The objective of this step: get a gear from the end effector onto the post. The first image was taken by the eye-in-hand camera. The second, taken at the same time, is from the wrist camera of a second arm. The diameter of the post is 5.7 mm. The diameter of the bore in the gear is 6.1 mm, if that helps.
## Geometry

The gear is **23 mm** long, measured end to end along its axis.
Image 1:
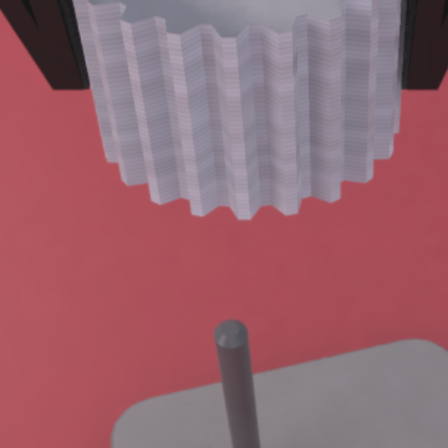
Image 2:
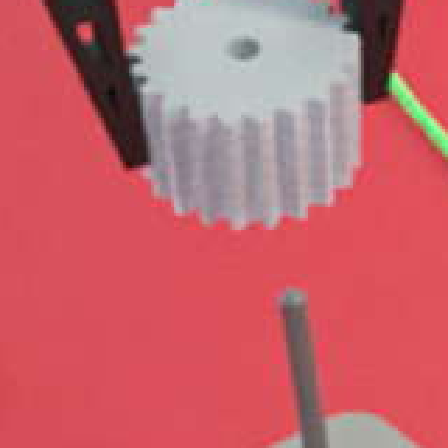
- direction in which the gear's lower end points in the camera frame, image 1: [0.02, 0.60, 0.80]
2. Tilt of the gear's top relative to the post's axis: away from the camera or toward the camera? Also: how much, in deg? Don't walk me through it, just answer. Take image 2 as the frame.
12.0° toward
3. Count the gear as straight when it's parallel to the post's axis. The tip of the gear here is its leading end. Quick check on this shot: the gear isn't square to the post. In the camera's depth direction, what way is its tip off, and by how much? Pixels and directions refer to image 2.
Away from the camera, 12.0°
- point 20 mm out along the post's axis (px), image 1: [220, 253]
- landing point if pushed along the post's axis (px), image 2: [279, 320]
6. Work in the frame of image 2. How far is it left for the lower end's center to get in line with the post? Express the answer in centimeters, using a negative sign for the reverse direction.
-0.33
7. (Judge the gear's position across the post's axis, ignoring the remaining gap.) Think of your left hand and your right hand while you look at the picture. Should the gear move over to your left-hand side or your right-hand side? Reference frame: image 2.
It should move over to the right-hand side.
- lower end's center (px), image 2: [252, 154]
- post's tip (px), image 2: [291, 292]
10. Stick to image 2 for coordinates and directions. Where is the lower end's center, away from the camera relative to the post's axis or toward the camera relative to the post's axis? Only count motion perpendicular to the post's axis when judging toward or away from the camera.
toward
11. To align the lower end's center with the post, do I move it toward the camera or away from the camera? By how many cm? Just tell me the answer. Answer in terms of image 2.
0.91 cm away
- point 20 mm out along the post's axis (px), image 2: [278, 207]
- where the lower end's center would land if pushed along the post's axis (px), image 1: [263, 287]
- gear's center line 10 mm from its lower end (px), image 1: [245, 54]
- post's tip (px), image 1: [230, 329]
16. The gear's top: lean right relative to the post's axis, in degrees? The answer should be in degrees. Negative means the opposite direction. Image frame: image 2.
3.7
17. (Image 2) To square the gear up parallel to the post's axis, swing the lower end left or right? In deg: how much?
3.7° right
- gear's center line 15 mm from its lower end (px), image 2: [246, 88]
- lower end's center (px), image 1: [250, 124]
